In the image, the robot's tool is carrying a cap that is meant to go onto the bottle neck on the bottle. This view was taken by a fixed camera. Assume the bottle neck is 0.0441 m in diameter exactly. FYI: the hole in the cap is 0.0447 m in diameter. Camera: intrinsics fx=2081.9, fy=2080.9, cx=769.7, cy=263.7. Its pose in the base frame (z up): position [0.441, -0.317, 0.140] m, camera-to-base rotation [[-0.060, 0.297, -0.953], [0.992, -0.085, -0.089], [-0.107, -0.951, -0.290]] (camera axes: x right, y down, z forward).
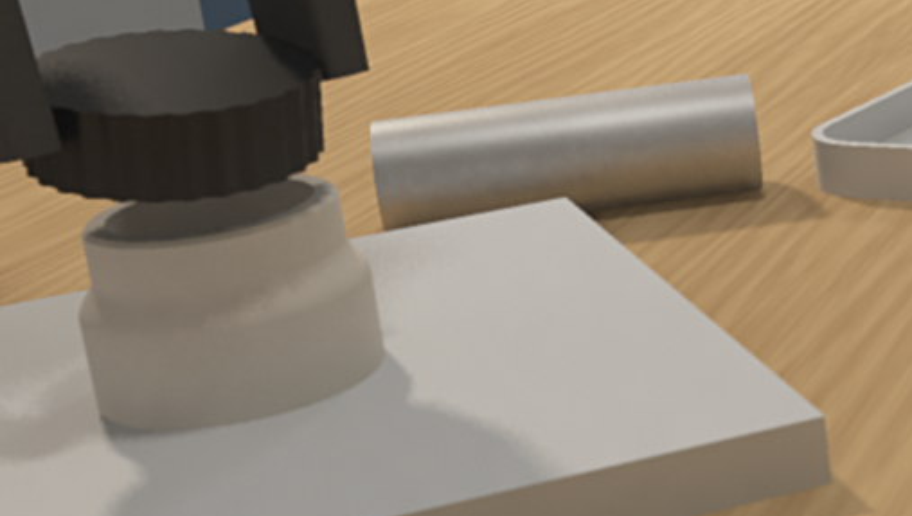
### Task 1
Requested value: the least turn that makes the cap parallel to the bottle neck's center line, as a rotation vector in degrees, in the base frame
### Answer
[8, -5, 0]
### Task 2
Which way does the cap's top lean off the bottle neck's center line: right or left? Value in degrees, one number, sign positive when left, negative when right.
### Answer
-6
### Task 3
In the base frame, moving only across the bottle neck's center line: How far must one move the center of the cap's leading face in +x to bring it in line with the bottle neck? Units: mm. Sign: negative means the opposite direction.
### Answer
-3
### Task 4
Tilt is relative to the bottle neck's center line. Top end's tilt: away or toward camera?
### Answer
toward
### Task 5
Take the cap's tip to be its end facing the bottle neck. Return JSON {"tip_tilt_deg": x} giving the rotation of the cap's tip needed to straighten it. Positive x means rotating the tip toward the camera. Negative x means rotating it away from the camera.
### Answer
{"tip_tilt_deg": 7}
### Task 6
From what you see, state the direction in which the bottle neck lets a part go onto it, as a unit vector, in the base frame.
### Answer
[0.00, 0.00, -1.00]
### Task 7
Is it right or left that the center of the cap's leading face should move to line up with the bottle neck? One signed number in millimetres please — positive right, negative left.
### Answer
4
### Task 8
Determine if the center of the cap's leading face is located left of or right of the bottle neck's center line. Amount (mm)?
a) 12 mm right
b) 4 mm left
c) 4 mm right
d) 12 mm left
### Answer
b
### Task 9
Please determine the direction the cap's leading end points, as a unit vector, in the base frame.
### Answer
[-0.08, -0.14, -0.99]
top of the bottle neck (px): [210, 206]
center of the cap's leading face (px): [176, 152]
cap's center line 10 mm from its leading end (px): [171, 96]
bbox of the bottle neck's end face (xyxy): [85, 173, 332, 242]
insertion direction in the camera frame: [0.11, 0.95, 0.29]
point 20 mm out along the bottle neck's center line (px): [188, 94]
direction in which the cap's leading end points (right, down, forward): [-0.03, 0.93, 0.38]
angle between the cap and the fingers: 18°
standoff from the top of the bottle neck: 11 mm
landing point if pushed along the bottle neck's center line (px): [188, 212]
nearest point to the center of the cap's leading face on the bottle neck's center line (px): [198, 146]
